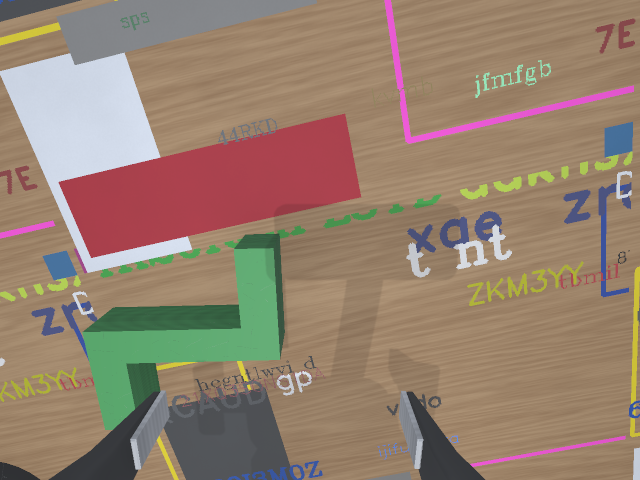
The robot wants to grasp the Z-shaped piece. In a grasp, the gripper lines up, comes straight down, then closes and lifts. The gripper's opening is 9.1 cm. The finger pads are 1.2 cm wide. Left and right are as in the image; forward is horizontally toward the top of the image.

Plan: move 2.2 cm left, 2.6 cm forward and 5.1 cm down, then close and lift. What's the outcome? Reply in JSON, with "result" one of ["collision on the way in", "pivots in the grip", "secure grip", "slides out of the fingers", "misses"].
{"result": "secure grip"}

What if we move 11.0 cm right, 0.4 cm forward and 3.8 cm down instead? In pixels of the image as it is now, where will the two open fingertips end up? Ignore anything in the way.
(419, 339) and (598, 339)

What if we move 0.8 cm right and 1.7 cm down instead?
(202, 374) and (407, 374)
